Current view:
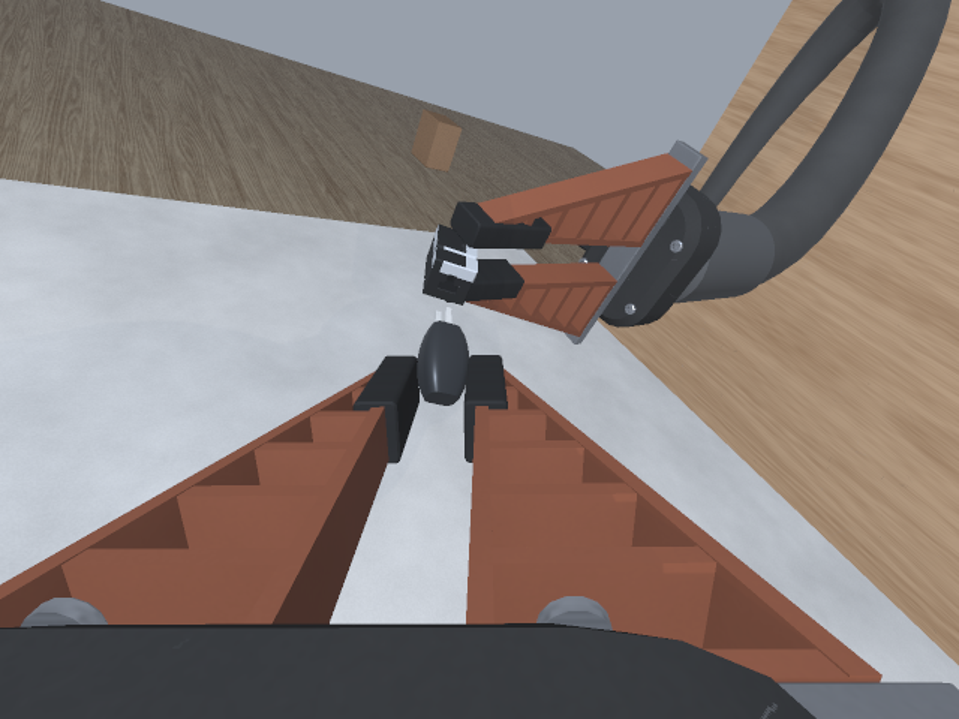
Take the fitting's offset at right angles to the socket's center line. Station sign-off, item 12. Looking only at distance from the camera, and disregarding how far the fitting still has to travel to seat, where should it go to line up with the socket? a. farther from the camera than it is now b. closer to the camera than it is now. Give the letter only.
b
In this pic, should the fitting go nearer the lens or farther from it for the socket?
Nearer
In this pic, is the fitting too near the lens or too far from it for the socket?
Too far
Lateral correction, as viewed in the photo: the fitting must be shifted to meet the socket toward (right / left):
Right
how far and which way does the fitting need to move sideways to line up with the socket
1.0 mm right
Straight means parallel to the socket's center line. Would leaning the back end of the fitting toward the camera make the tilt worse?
No
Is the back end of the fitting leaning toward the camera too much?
No
